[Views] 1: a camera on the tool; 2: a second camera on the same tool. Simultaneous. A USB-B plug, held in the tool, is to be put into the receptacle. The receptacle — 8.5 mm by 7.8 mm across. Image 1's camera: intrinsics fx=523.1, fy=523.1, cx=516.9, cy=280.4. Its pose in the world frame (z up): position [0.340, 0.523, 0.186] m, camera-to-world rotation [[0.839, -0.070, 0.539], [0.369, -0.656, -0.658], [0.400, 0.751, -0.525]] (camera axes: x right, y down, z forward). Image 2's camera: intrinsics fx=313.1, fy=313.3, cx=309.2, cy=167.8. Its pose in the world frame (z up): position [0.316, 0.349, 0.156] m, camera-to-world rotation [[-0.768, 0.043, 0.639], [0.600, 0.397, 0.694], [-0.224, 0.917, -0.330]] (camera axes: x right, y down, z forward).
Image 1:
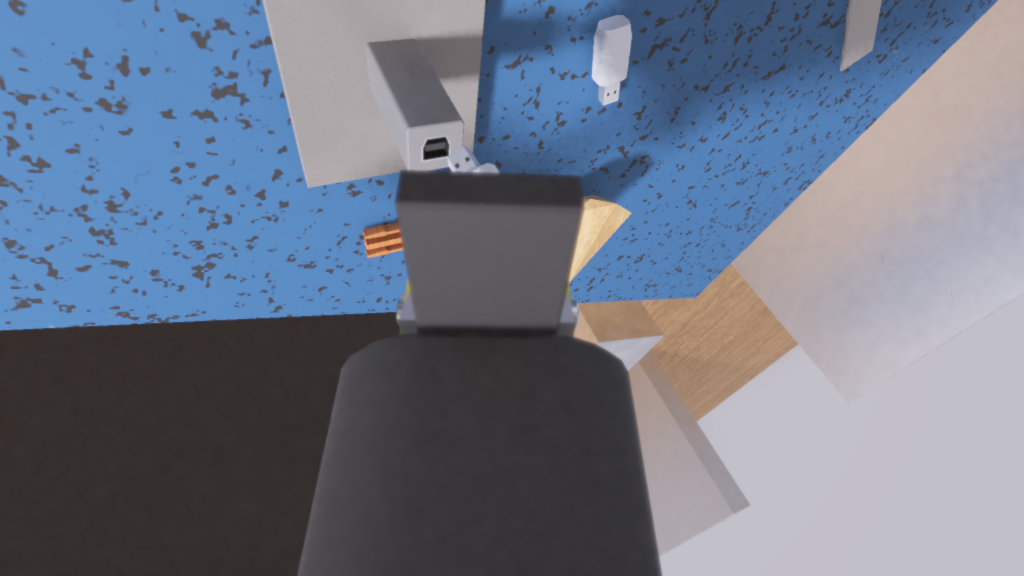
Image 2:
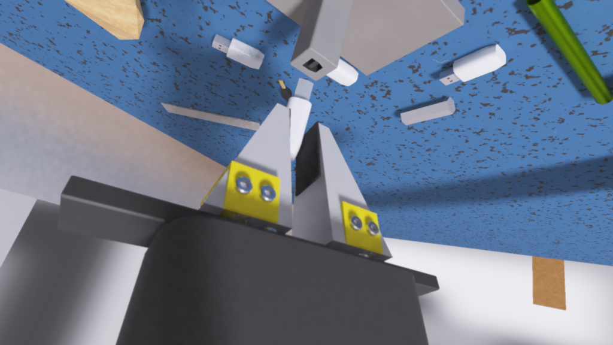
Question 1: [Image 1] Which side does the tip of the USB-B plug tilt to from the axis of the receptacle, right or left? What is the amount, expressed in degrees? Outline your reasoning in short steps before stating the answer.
Tip at [459, 158]
10 mm back along its center line: [472, 179]
If it were straight, that would be at [471, 179]
The difference has a component of 1.2 px right
At about 3.43 px/mm, that's 1.2 / 3.43 = 0.3 mm
Its rear end leans asin(0.3 / 10) = 2° that way, so its tip points left
So: 2° left
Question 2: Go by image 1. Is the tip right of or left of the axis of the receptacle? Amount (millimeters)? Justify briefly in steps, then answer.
Tip at [459, 158], receptacle at [436, 148]
Gap along the axis ≈ 7.6 mm
Pushed straight in, it lands at [451, 142]
Its miss has a component of 16.1 px right
Scale that way ≈ 3.24 px/mm
Offset = 16.1 / 3.24 = 5.0 mm
So: 5.0 mm right
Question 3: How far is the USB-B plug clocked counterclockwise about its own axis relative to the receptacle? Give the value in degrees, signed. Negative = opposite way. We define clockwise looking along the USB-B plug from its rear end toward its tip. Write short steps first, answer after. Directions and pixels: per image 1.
Across its tip, its midline runs from [448, 165] to [471, 151]
Matched to the receptacle, that would run from [447, 160] to [472, 155]
So it's rolled about 28° counterclockwise
So: +28
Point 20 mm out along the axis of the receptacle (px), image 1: [458, 191]
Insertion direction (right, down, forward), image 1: [-0.40, -0.75, 0.53]
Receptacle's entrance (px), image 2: [313, 65]
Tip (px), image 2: [305, 84]
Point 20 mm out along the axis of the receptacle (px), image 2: [303, 101]
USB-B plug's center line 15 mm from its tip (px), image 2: [298, 110]
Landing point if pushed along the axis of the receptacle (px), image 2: [309, 71]
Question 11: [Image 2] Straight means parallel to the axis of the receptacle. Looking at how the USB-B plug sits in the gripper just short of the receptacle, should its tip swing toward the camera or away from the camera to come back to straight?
Its tip should swing 2° away from the camera.
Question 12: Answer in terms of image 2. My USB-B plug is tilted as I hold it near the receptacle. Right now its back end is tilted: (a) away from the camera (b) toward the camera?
a
